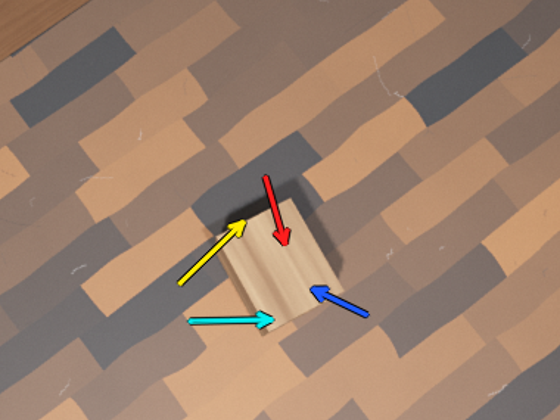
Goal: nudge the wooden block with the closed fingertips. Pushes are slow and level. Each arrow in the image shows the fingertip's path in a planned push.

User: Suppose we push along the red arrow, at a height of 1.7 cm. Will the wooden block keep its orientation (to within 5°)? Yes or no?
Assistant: No

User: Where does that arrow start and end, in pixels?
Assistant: From (265, 177) to (284, 243)
